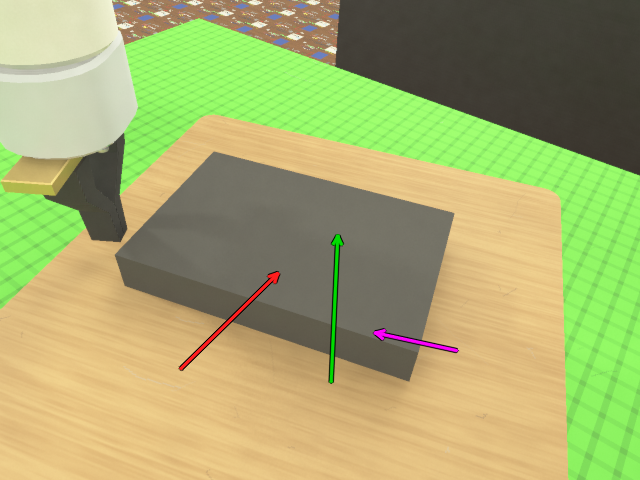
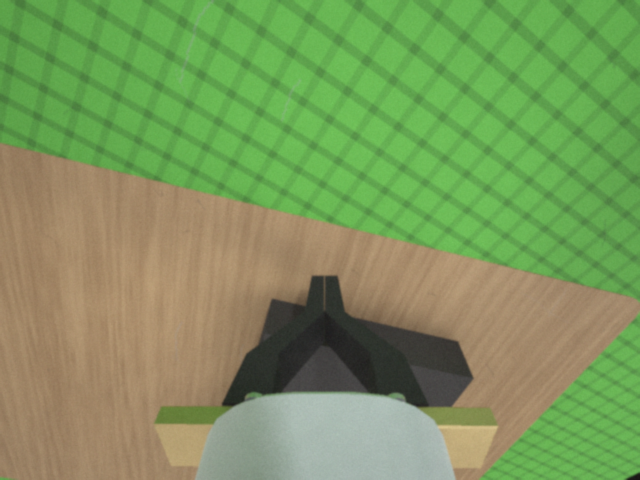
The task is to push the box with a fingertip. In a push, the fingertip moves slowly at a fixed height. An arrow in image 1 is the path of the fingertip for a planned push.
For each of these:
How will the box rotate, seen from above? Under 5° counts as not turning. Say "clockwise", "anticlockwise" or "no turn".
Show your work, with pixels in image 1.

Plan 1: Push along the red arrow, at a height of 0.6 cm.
Center of mass: (295, 248)
Path: (180, 368) to (277, 273)
The line of the push goes through the center of mass.
That leaves almost no lever to turn it.
Answer: no turn
